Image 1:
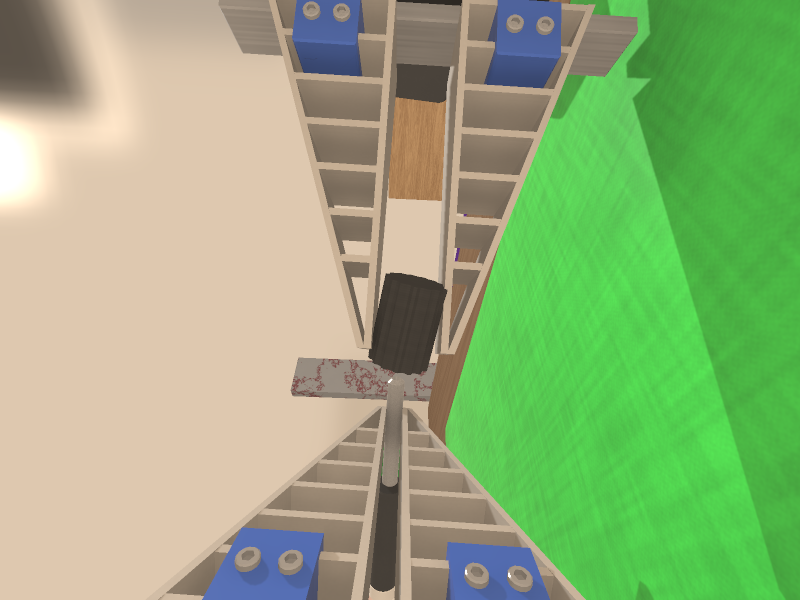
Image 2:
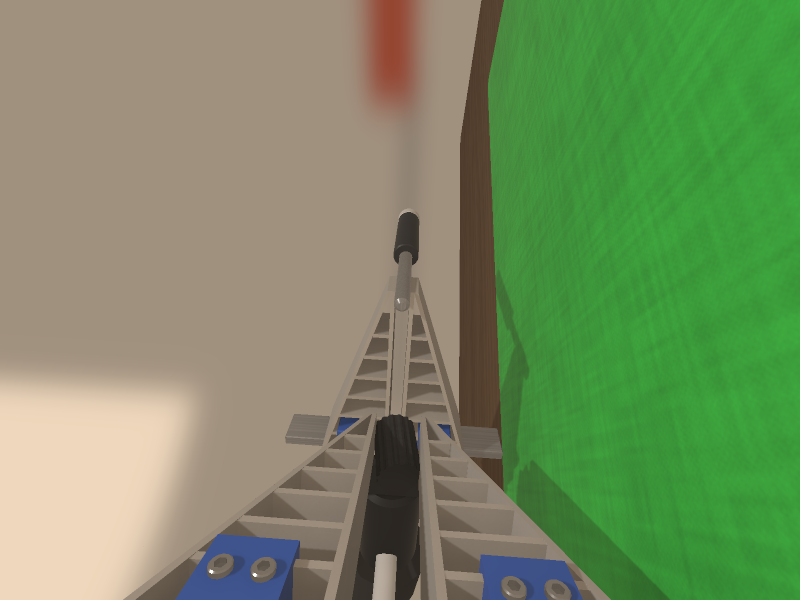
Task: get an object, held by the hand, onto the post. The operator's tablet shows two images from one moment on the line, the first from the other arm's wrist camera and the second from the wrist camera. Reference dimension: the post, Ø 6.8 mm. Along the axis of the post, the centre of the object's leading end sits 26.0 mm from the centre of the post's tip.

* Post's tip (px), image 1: [396, 378]
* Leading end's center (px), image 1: [398, 360]
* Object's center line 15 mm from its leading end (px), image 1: [410, 309]
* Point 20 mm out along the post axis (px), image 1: [399, 331]
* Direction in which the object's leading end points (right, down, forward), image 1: [-0.22, 0.95, 0.23]
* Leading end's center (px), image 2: [393, 428]
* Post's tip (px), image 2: [401, 306]
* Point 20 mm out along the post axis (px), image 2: [399, 335]
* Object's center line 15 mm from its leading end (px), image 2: [397, 459]
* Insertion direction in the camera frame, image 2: [0.05, -0.52, 0.85]
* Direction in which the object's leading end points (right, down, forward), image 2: [-0.10, -0.52, 0.85]
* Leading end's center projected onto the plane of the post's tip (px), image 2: [397, 384]
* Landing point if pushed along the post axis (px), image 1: [392, 442]

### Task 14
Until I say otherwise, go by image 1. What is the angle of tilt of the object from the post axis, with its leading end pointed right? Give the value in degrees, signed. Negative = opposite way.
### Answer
-9

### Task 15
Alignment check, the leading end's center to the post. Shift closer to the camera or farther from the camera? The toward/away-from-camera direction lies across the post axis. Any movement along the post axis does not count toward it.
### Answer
Farther

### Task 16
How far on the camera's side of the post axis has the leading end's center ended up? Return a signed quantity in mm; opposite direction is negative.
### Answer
44
